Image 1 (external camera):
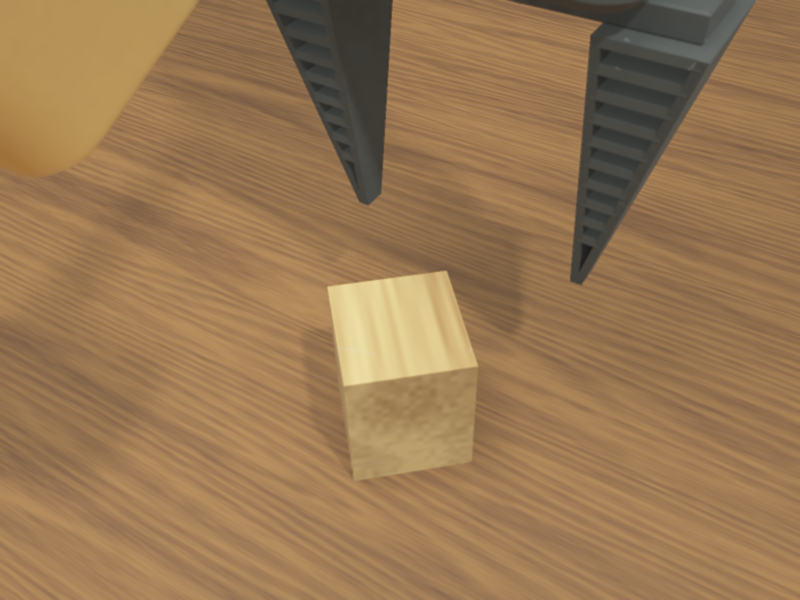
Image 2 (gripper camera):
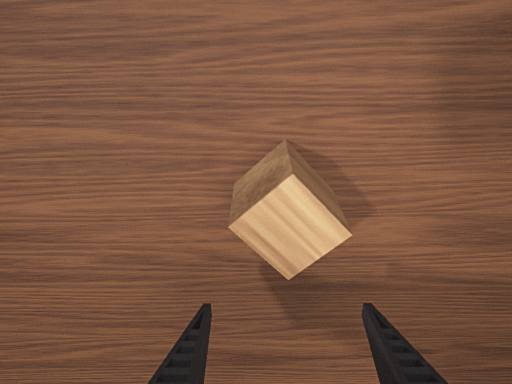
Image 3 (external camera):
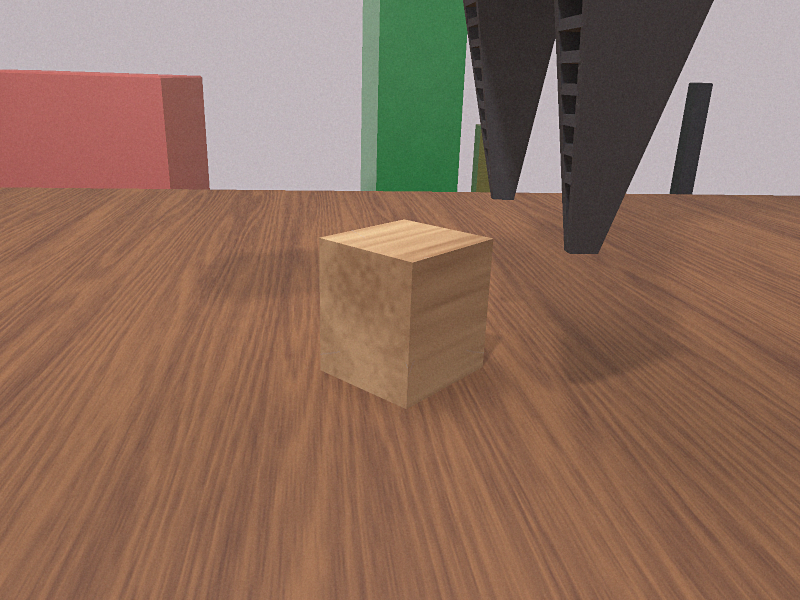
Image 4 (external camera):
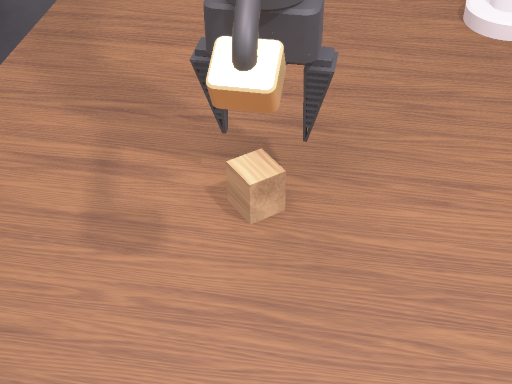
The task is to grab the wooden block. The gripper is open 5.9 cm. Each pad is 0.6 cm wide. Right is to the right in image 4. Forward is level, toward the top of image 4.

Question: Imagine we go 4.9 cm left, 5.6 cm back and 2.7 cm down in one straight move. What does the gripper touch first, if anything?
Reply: The wooden block
